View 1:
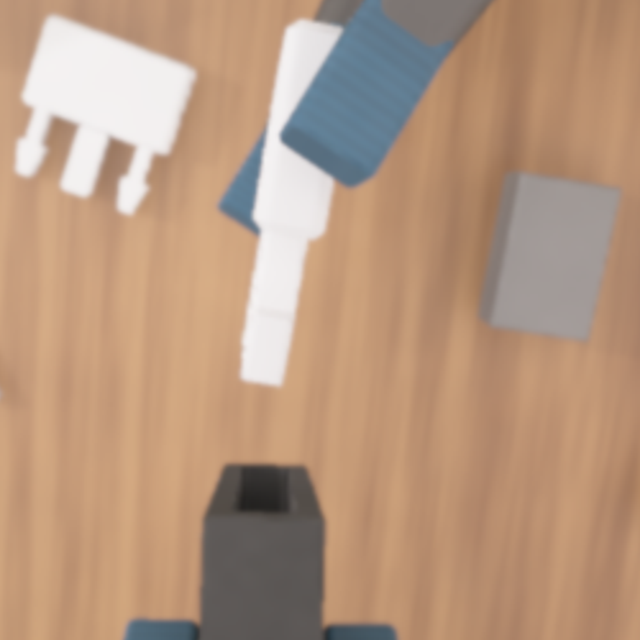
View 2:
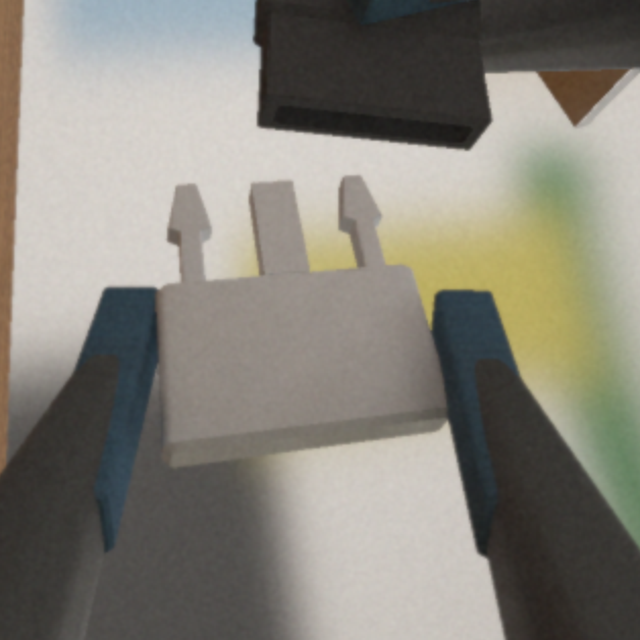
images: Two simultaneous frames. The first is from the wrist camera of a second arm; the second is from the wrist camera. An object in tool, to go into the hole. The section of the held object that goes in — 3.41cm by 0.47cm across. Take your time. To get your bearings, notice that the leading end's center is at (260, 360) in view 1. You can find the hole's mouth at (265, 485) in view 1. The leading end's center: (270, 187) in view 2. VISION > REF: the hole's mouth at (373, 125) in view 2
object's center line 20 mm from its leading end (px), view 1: (286, 207)
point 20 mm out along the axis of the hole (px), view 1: (269, 304)
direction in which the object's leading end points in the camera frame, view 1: [-0.17, 0.97, 0.14]
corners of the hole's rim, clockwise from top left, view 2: (278, 104), (475, 127), (462, 143), (272, 123)
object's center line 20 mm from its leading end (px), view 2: (289, 301)
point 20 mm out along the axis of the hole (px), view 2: (380, 230)
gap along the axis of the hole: 14 mm
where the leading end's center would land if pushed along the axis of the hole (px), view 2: (272, 117)
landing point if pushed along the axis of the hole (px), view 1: (257, 465)
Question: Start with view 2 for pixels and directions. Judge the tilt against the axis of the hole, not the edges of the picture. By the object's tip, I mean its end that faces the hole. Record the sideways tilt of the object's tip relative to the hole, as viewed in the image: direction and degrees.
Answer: Left, 10°
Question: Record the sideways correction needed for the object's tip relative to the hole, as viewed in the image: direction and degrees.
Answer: Right, 10°
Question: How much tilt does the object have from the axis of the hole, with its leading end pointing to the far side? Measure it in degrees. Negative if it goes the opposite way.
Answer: 6
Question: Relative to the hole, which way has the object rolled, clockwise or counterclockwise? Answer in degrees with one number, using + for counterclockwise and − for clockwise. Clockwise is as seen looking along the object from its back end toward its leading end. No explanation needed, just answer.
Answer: 2
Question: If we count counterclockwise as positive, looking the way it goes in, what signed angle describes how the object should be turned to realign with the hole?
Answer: -2°
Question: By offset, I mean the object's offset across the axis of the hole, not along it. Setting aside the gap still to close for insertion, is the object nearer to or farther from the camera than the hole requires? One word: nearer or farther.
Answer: nearer
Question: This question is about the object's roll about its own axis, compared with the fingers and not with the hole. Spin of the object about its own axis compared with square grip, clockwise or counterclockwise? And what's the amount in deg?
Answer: 8° clockwise
